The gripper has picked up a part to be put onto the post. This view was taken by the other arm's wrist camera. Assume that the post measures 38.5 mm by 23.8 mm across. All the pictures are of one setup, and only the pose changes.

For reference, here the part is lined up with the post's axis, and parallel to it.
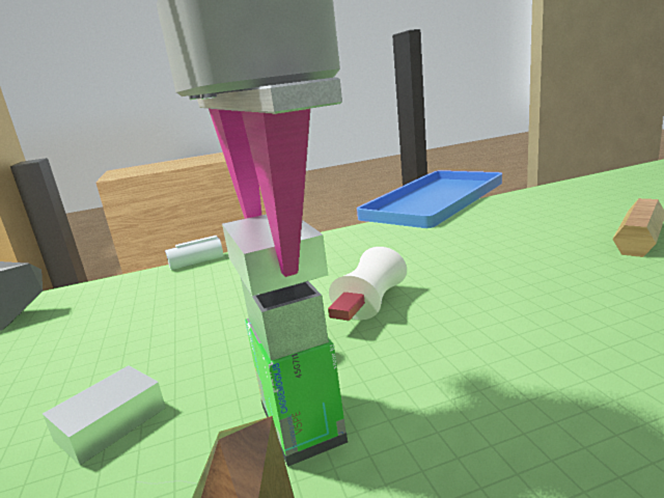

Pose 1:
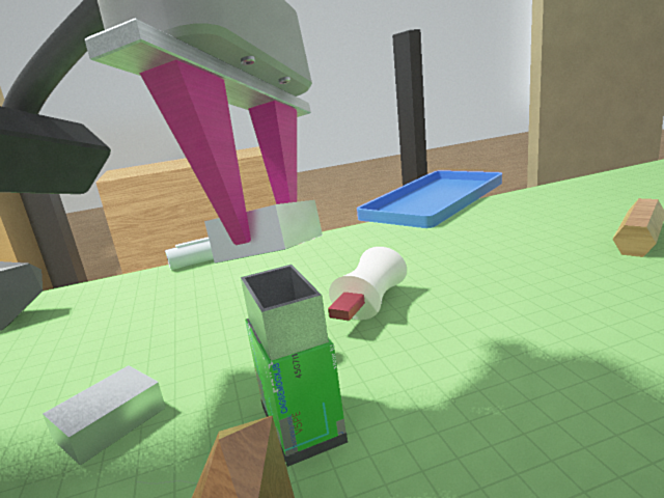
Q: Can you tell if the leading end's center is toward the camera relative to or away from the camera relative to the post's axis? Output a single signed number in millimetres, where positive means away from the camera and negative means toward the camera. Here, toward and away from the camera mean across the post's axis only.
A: 4.4
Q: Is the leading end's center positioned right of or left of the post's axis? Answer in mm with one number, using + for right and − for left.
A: 0.6
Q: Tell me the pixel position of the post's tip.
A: [278, 285]
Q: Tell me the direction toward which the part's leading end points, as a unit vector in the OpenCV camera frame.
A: [0.21, 0.97, 0.08]

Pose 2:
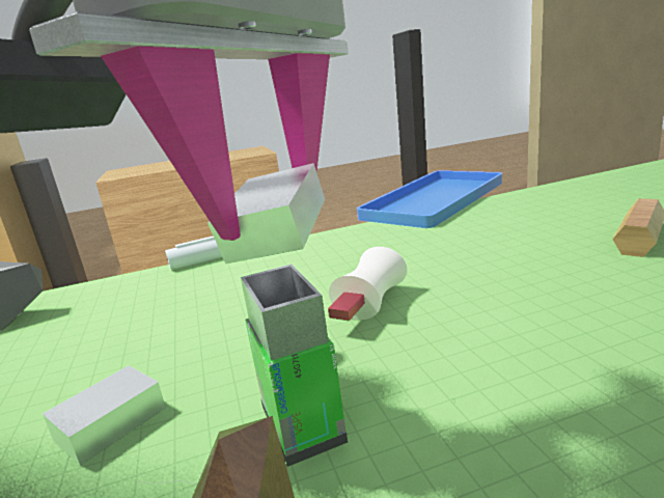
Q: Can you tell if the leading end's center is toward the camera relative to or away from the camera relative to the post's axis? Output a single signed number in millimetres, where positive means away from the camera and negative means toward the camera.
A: -5.5
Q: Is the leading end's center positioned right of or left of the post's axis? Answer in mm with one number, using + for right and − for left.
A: 4.2
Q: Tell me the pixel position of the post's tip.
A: [278, 285]
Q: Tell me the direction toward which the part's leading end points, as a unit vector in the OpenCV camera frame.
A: [0.28, 0.87, 0.41]

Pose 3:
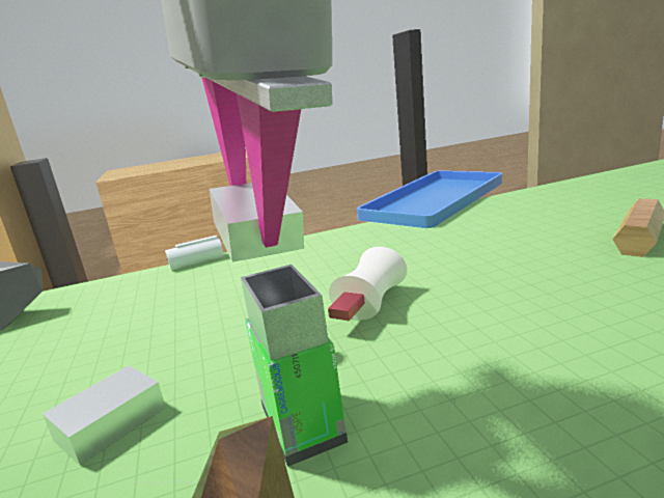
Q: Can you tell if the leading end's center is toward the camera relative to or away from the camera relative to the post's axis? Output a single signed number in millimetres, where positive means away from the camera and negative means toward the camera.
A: 18.8
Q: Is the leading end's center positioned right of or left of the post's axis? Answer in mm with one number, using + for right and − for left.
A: -5.4
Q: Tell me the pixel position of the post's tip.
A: [278, 285]
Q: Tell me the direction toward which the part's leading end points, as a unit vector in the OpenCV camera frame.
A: [0.02, 0.90, 0.44]

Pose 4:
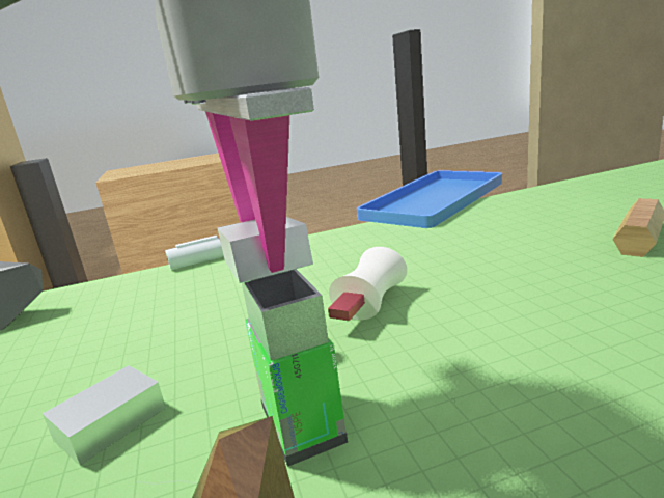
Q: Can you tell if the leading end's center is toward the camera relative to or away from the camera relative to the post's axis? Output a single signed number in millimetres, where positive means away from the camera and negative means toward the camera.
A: 9.2
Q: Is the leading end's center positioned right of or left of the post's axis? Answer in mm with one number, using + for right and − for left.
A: -3.5
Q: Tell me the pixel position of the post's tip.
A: [278, 285]
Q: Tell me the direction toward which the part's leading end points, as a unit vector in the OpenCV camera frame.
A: [0.17, 0.96, 0.22]

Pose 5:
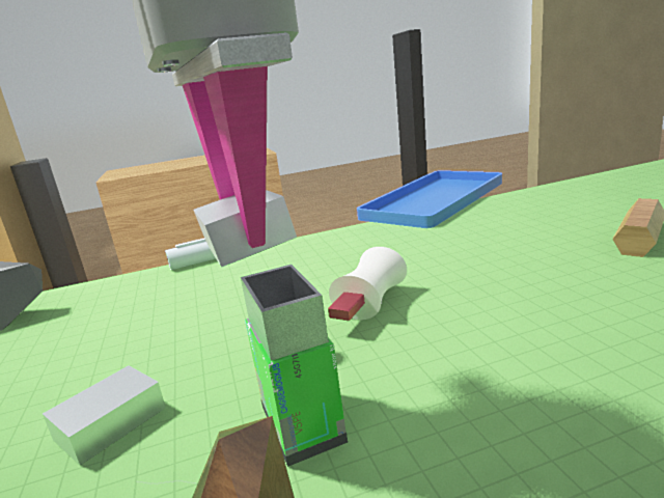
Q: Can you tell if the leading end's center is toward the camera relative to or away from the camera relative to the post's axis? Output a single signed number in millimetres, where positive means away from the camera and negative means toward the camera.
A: 4.8
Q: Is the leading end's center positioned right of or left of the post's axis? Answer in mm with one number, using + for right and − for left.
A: -8.6
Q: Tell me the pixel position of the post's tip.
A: [278, 285]
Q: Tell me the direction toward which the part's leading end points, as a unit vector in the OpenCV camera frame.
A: [0.28, 0.91, 0.30]

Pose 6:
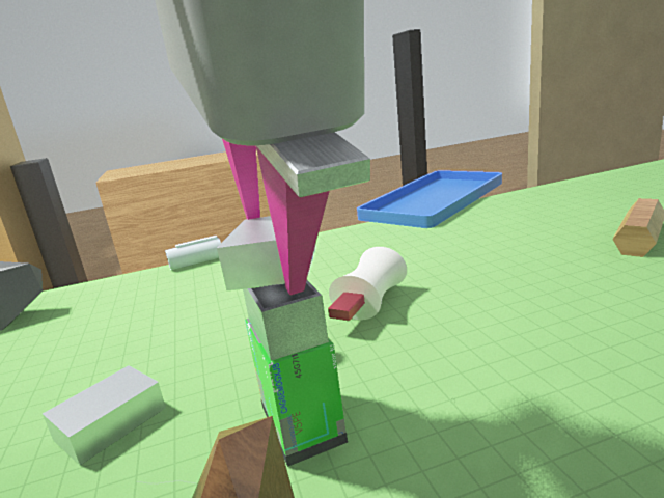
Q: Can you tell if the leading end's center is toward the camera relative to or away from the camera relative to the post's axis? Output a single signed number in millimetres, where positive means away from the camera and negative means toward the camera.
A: -3.0
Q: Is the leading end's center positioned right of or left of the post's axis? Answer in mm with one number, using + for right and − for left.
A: 0.6
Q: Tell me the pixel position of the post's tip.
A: [278, 285]
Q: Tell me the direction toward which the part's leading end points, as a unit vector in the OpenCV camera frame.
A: [0.15, 0.95, 0.27]

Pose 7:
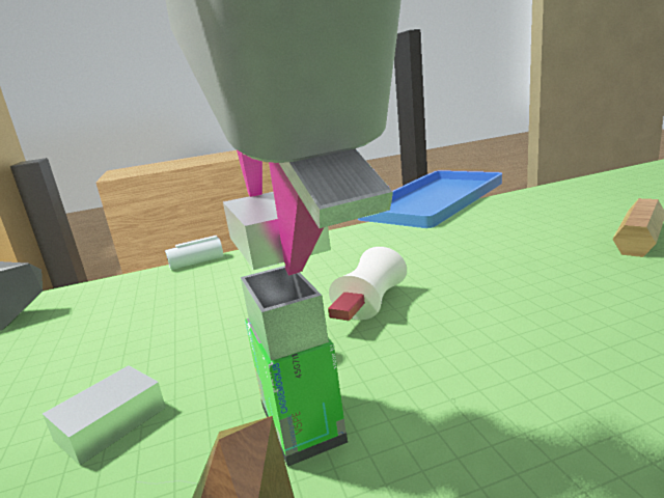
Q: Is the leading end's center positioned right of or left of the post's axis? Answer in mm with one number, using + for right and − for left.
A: 2.2
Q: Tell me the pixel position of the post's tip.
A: [278, 285]
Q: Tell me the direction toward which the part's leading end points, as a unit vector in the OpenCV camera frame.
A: [0.12, 0.94, 0.33]
